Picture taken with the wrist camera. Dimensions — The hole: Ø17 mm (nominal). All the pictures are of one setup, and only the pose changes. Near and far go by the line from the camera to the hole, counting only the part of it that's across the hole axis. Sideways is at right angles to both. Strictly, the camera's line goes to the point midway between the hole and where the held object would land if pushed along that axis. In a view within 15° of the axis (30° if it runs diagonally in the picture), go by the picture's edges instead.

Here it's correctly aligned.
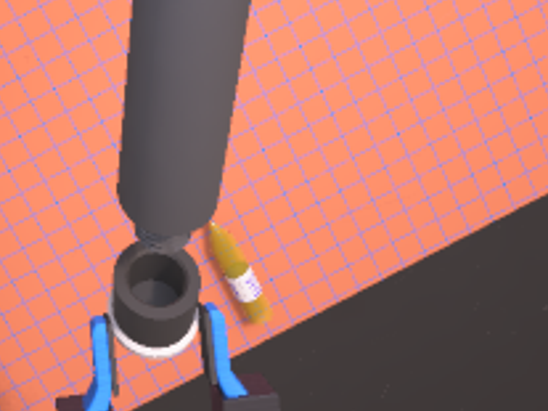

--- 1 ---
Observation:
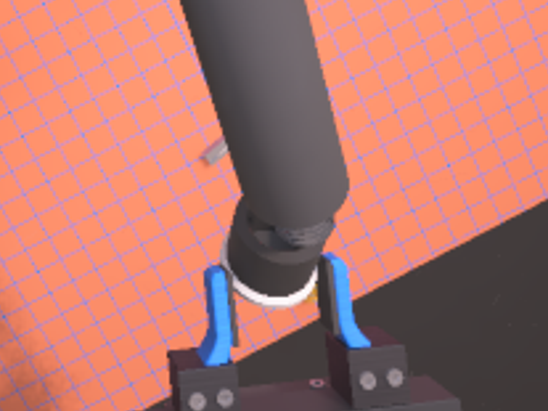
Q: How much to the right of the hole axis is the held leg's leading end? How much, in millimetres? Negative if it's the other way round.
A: 6

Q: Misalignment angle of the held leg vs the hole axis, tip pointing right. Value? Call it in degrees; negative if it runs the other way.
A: 18

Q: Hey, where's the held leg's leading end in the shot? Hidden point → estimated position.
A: [304, 221]

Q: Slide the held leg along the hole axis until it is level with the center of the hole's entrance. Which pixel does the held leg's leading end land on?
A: [294, 249]

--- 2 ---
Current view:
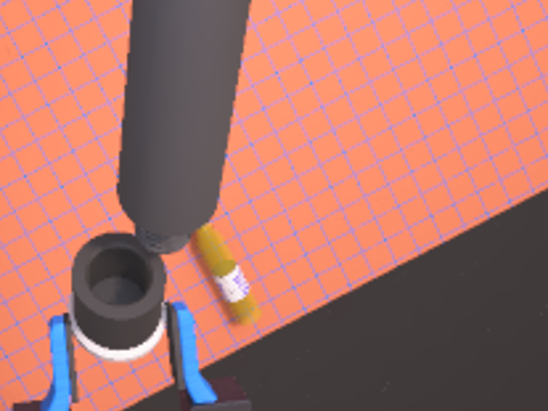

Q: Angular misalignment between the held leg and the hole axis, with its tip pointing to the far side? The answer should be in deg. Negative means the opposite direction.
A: 0

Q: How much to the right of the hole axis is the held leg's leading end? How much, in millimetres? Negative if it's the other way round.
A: 11

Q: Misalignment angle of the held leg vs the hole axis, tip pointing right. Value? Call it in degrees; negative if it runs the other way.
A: 0

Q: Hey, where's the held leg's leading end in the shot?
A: [162, 229]

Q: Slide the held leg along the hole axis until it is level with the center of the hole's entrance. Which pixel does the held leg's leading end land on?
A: [160, 247]

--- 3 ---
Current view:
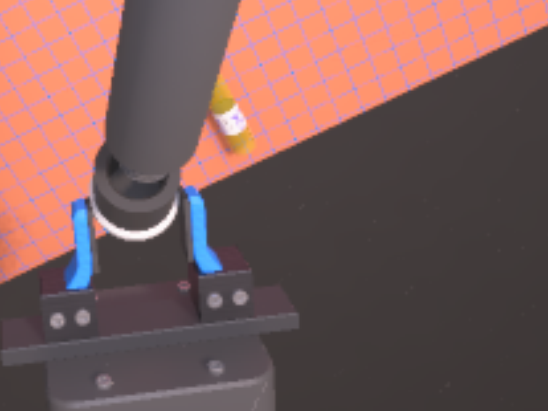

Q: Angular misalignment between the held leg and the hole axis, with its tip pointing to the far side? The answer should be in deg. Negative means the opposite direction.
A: -3

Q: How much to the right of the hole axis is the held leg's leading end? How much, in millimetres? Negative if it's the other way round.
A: 2

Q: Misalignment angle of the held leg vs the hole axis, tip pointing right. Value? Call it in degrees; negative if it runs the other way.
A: -1

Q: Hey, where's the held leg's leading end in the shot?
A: [145, 158]

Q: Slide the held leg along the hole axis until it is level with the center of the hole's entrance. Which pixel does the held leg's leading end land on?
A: [144, 164]

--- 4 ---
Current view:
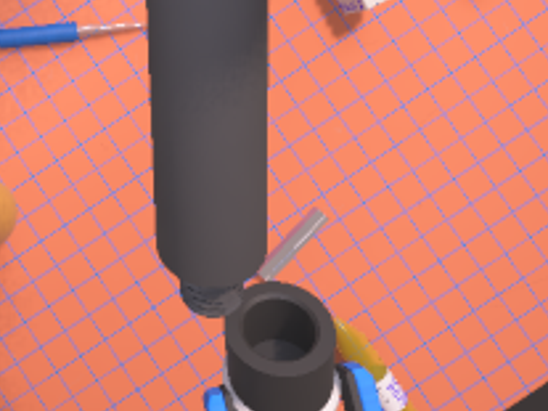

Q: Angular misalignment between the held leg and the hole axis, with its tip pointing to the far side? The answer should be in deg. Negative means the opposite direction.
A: -1

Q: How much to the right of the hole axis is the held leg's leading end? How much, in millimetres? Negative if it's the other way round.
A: -15

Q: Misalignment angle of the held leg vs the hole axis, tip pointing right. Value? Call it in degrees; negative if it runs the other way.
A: -3

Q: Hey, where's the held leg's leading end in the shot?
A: [211, 292]

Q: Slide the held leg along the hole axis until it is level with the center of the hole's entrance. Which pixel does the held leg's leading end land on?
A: [212, 302]

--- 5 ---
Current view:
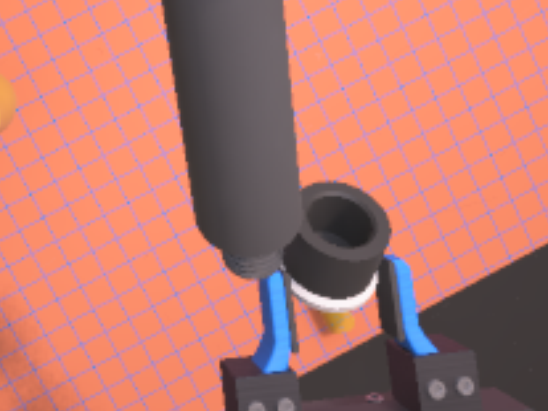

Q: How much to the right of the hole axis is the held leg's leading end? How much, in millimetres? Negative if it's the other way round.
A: -18

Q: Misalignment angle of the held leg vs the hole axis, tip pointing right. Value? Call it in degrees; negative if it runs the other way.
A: 11

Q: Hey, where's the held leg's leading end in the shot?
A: [252, 254]

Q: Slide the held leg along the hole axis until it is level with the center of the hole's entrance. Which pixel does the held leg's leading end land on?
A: [251, 258]

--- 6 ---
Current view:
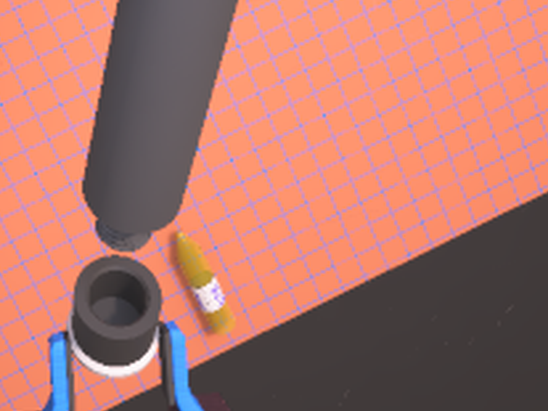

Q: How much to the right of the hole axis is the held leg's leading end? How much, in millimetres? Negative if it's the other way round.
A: -1

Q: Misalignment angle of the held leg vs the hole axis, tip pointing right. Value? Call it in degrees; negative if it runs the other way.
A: -3

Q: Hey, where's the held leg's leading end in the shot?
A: [123, 227]

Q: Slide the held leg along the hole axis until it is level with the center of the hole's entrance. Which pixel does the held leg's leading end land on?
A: [116, 276]
